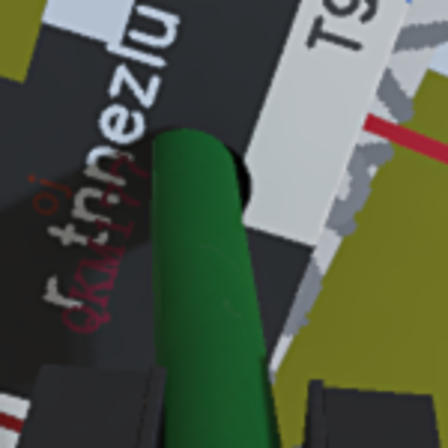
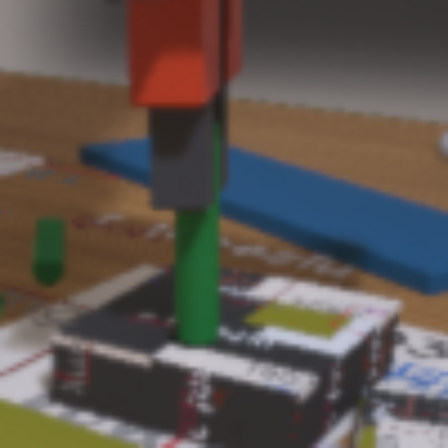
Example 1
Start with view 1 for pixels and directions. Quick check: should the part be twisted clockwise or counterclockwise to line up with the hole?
clockwise

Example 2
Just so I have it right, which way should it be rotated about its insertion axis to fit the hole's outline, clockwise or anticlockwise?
Clockwise

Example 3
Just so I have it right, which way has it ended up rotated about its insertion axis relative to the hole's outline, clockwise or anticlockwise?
Anticlockwise

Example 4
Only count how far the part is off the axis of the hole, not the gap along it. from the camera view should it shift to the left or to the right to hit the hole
to the right

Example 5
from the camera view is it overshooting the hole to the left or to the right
to the left

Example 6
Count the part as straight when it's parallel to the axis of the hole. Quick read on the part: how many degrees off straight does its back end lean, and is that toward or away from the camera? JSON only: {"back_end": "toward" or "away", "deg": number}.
{"back_end": "away", "deg": 2}

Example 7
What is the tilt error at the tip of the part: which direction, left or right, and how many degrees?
Left, 7°

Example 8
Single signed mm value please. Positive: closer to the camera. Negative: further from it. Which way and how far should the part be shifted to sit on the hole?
-1.5

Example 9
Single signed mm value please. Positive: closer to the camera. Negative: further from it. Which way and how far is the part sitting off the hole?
1.5

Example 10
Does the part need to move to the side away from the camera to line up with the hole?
Yes
